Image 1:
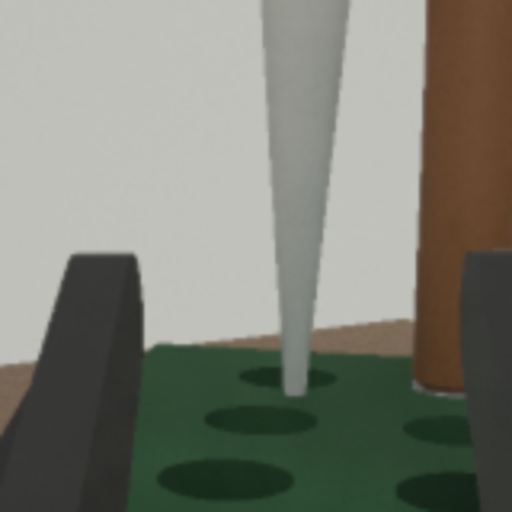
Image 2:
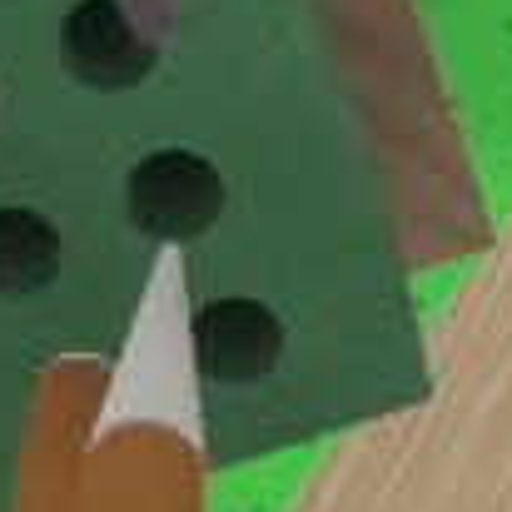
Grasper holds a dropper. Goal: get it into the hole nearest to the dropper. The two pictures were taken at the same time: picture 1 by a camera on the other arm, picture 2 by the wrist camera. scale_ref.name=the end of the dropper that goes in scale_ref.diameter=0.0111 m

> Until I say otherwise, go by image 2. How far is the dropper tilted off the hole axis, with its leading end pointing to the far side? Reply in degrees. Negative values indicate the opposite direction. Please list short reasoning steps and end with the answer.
If it were straight, the dropper would be seen about 26° from end-on
It's seen about 22° from end-on
Its tail end leans 26 - 22 = 4° to the near side, so its leading end points to the far side
Answer: 4
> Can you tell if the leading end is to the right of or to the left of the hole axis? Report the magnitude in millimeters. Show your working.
Leading end at (170, 252), hole at (173, 196)
Gap along the axis ≈ 1.6 mm
Pushed straight in, it lands at (170, 246)
Its miss has a component of 1.0 px left
Scale that way ≈ 8.62 px/mm
Offset = 1.0 / 8.62 = 0.1 mm
Answer: 0.1 mm left
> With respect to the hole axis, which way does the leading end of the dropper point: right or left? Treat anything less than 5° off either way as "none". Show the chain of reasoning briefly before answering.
Leading end at (170, 252)
50 mm back along its center line: (146, 456)
If it were straight, that would be at (162, 487)
The difference has a component of 16.9 px left
At about 10.93 px/mm, that's 16.9 / 10.93 = 1.5 mm
Its tail end leans asin(1.5 / 50) = 2° that way, so its leading end points right
Answer: none
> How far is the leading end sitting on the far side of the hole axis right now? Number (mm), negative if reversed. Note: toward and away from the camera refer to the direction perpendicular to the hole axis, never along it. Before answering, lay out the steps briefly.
Image 2: leading end at (170, 252), hole at (173, 196)
Image 1: leading end at (294, 393), hole at (261, 419)
Let g be the gap along the axis, d the offset away from image 2's camera, and s the offset to the right in image 2
s ≈ -0.1 mm
In image 2 it looks 6.5 mm out along the axis: 0.41 g + 0.91 d = 6.5
In image 1 it looks 2.9 mm out along the axis: 0.97 g + 0.22 d + 0.13 s = 2.9
Solving: g = 1.5 mm, d = 6.4 mm
Answer: 6.4
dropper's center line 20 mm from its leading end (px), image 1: (299, 203)
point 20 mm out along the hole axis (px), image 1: (266, 220)
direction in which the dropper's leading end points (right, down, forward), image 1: [-0.03, 0.98, 0.19]
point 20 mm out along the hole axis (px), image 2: (170, 272)
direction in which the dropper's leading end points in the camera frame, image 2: [0.03, -0.28, 0.96]
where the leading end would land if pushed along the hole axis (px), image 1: (294, 407)
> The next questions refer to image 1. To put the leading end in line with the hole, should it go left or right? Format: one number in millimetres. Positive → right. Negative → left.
-3.4
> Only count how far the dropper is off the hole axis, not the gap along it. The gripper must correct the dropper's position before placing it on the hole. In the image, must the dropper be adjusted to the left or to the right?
To the left
